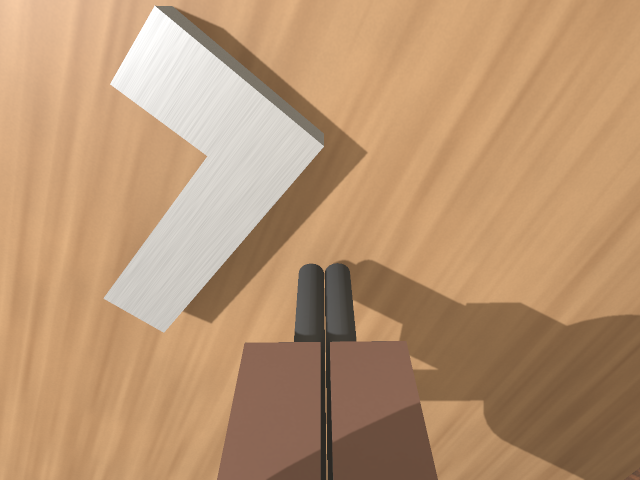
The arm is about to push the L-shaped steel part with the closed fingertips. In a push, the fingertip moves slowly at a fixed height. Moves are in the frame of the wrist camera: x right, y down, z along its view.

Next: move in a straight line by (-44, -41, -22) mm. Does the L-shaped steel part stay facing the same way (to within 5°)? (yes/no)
no

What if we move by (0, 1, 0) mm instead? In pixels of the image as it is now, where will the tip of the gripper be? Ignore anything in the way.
(324, 281)
